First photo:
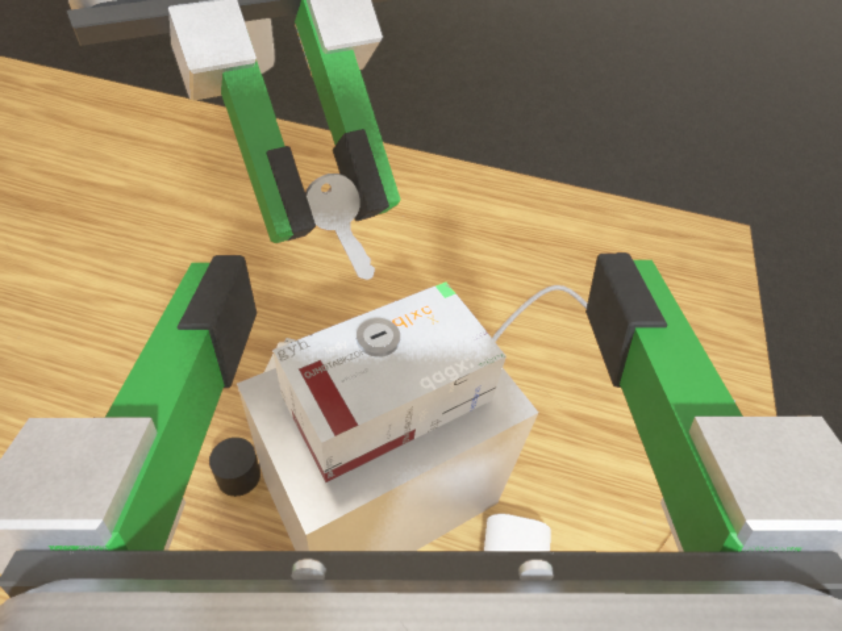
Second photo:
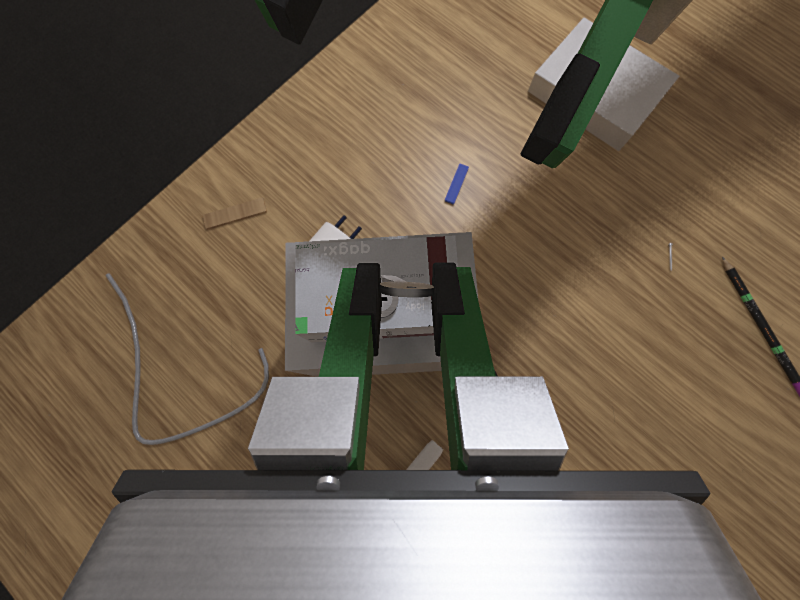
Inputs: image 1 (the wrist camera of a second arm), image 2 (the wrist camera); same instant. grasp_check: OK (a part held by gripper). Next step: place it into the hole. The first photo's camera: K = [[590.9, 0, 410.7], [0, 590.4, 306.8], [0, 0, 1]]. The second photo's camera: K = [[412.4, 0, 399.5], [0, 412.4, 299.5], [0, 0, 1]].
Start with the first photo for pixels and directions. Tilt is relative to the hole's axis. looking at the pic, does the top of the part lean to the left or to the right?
left
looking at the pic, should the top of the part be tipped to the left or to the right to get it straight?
right
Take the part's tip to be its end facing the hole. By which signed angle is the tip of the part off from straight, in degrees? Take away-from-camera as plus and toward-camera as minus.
-14°
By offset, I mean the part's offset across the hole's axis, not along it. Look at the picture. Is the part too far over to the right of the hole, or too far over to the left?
left
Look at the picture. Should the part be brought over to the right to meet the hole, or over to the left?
right
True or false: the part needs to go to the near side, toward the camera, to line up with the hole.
False
